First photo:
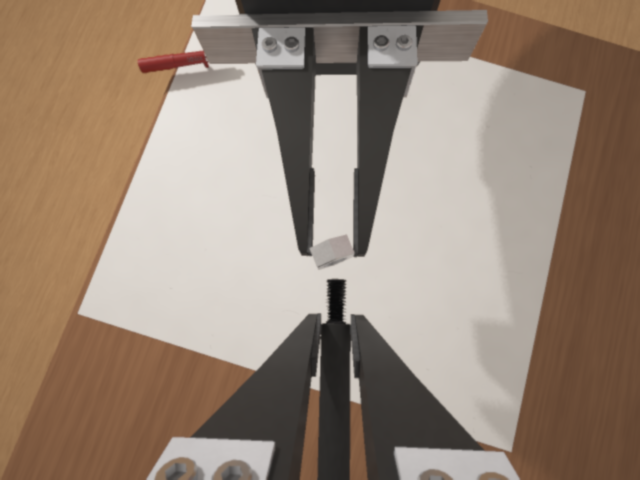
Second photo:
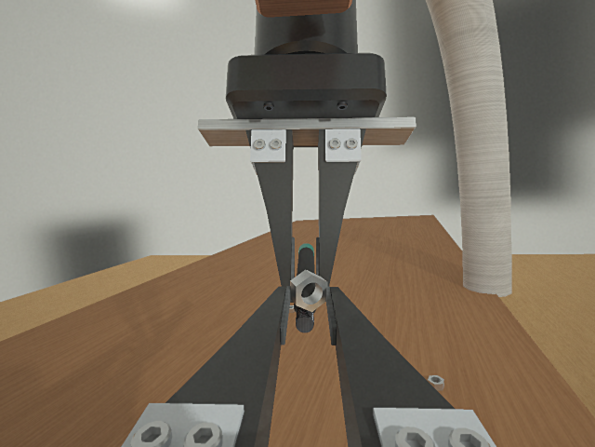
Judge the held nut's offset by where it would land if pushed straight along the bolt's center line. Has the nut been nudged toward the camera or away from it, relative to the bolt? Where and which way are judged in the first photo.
Toward it
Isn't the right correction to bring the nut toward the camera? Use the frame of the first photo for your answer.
No
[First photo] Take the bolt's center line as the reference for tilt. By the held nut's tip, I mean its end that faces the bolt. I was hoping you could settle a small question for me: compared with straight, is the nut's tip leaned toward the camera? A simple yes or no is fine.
No
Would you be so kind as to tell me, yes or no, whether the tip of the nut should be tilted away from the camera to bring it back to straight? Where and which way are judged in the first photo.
No
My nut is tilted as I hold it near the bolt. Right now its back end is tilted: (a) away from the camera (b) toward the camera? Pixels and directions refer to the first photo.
b
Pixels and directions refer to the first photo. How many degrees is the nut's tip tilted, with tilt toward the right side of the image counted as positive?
21.9°
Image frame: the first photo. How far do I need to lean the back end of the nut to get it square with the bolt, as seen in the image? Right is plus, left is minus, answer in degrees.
21.9°
